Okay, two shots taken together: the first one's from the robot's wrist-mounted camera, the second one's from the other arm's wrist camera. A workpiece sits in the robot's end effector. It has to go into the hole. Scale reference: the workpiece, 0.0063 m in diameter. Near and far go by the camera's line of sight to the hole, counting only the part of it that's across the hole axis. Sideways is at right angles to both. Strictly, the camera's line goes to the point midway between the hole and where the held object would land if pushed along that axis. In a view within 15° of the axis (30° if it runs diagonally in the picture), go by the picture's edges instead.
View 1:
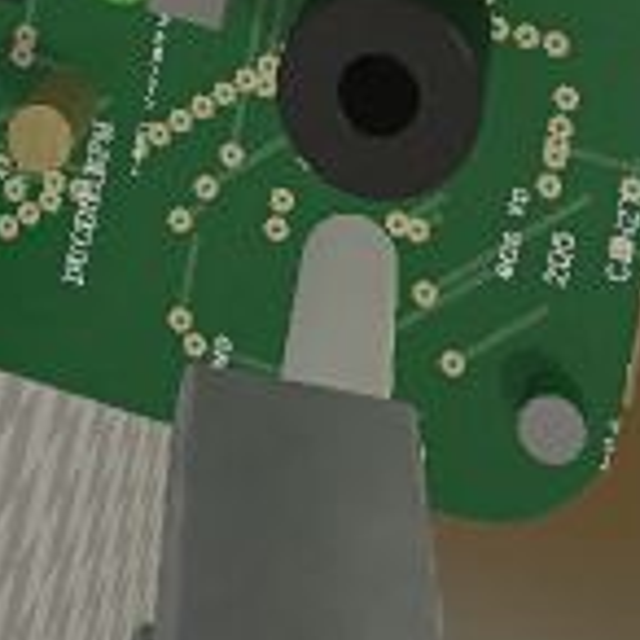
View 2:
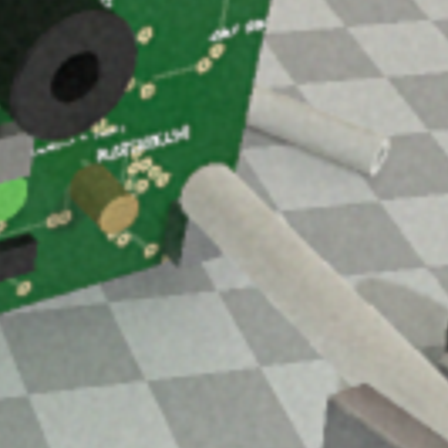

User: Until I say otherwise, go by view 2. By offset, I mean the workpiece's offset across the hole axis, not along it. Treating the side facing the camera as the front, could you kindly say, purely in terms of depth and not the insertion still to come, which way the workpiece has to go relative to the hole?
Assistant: Toward the back
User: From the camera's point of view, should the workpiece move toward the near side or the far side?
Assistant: Toward the far side.
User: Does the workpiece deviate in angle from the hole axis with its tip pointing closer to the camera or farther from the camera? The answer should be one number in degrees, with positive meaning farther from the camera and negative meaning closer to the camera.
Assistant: +7
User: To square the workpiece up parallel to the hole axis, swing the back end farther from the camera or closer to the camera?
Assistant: farther
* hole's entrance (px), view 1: [377, 97]
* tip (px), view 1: [349, 264]
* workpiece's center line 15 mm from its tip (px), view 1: [336, 378]
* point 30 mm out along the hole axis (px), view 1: [319, 298]
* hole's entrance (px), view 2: [76, 79]
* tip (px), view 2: [207, 191]
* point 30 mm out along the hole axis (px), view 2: [234, 228]
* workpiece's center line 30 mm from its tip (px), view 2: [377, 361]
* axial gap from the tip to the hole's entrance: 24.9 mm
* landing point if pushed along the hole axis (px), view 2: [78, 69]
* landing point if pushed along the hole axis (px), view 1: [392, 102]
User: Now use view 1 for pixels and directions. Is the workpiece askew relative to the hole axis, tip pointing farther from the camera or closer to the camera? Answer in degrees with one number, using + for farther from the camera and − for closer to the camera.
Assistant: +6
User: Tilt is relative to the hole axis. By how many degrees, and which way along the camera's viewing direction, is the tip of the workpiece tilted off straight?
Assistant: 6° away from the camera
